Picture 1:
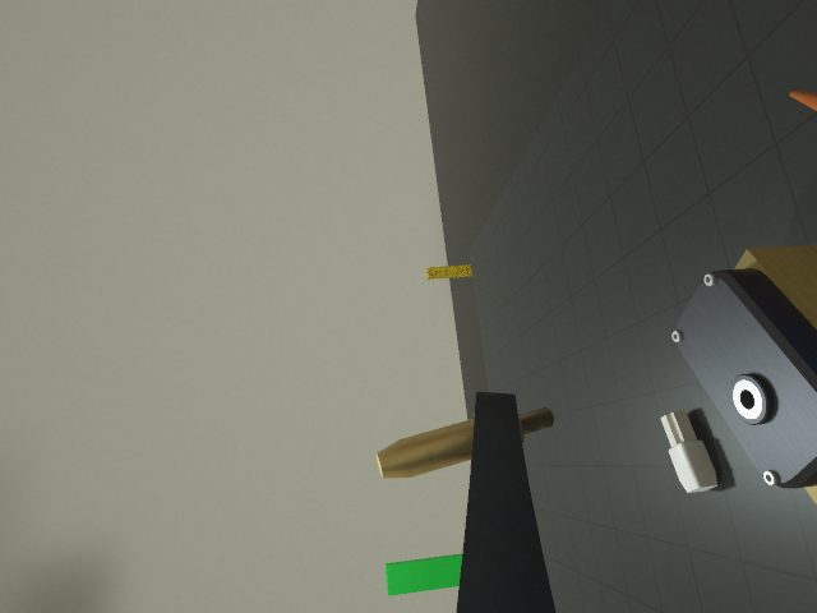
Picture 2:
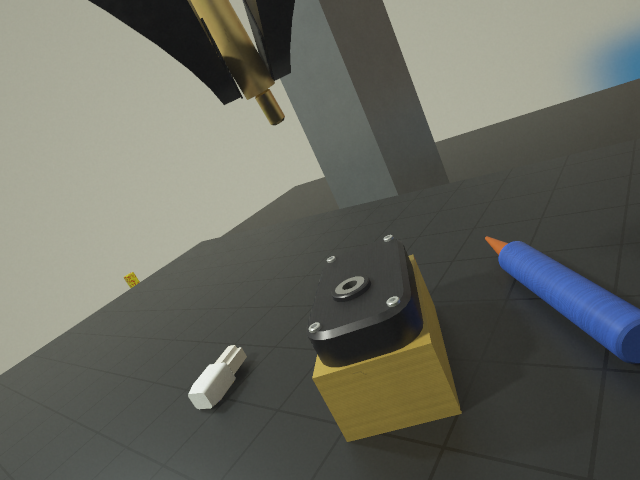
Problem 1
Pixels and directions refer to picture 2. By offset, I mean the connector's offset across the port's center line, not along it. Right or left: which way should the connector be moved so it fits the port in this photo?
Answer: left
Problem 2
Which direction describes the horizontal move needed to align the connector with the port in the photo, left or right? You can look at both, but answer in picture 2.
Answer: Left
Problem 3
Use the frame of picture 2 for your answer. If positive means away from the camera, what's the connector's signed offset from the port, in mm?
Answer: -0.8 mm
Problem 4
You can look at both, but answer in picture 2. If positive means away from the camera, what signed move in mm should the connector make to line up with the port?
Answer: +0.8 mm
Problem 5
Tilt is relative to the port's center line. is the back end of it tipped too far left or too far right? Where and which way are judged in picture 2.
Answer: left
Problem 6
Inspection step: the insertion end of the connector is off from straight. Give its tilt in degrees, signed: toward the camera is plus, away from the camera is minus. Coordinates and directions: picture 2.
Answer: -8°
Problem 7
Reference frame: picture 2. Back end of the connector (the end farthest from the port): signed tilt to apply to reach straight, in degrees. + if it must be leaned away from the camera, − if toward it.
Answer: 8°
